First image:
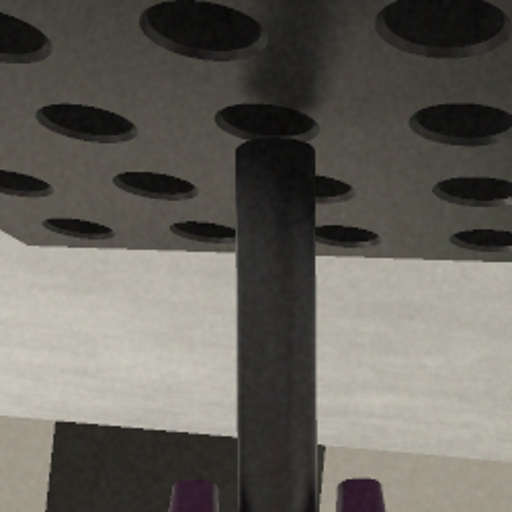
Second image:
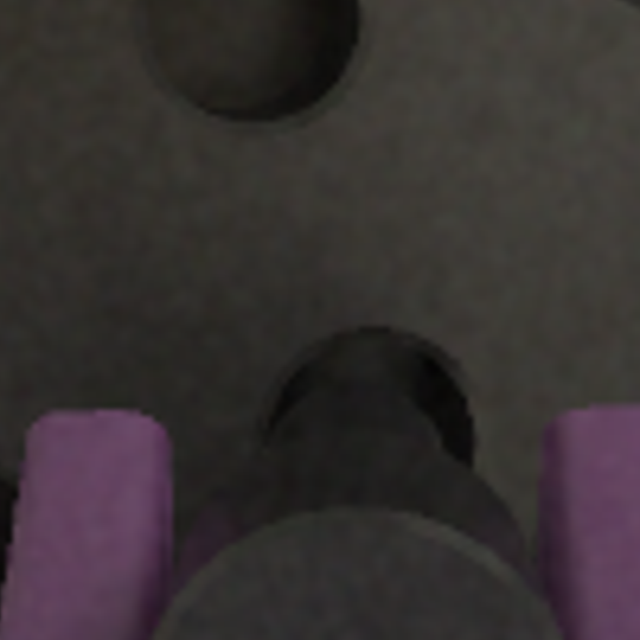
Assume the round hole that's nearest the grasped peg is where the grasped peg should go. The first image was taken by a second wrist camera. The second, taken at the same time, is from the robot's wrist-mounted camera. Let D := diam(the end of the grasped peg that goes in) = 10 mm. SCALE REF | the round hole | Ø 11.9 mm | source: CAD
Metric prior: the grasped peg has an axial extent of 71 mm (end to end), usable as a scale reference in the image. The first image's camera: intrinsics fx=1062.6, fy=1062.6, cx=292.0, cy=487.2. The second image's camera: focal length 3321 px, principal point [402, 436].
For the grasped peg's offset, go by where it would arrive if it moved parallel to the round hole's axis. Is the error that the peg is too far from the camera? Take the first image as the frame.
No
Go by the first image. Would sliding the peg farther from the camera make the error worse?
No
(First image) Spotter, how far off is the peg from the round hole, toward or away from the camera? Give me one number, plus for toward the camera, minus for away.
+1 mm
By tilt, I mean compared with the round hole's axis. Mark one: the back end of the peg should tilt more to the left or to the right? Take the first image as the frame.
left
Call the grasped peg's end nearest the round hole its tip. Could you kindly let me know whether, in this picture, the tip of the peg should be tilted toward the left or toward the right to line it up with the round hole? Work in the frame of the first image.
The tip should be tilted toward the right.
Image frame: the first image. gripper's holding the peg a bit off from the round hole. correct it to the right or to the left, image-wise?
to the left
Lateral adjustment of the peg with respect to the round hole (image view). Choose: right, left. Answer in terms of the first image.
Left
